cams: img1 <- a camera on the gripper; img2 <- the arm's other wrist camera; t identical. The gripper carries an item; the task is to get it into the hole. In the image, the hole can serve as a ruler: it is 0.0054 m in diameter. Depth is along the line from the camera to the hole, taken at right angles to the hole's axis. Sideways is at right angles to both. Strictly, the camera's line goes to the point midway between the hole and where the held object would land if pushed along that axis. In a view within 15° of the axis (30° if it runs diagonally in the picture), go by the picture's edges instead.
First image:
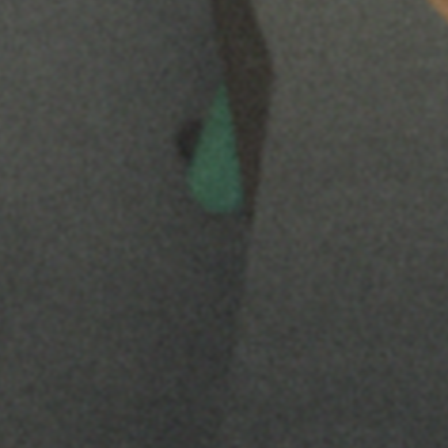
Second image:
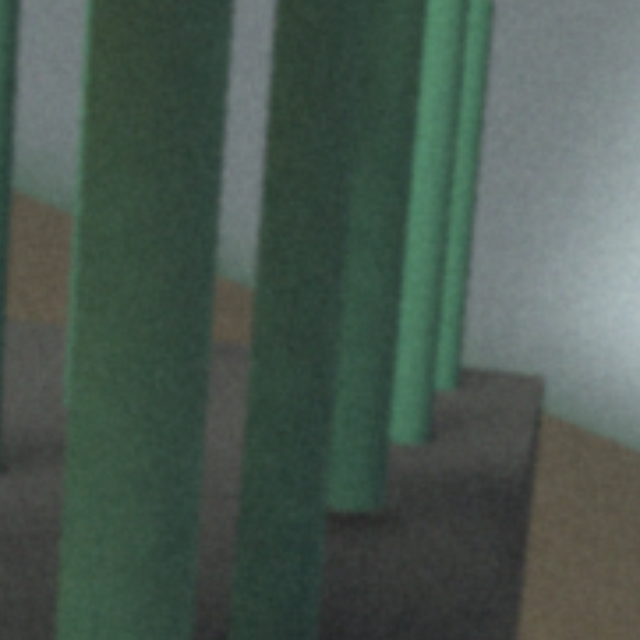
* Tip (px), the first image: [216, 182]
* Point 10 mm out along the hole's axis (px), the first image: [227, 90]

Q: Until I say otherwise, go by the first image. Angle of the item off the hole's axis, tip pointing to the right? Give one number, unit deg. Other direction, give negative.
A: 0
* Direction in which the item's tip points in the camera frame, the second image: [-0.09, 0.98, 0.16]
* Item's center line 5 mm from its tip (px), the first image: [227, 156]
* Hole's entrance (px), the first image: [207, 144]

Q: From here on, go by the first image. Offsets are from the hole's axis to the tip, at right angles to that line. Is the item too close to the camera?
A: Yes.

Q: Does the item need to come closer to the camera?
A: No.
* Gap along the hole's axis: 2.1 mm
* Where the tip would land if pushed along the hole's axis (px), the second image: [348, 528]
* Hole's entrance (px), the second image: [354, 513]
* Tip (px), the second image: [350, 501]
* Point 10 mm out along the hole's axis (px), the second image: [365, 387]
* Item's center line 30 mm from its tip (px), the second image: [384, 98]

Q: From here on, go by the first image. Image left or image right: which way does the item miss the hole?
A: Image right

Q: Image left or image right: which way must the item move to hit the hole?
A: Image left
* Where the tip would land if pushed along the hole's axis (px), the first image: [212, 193]
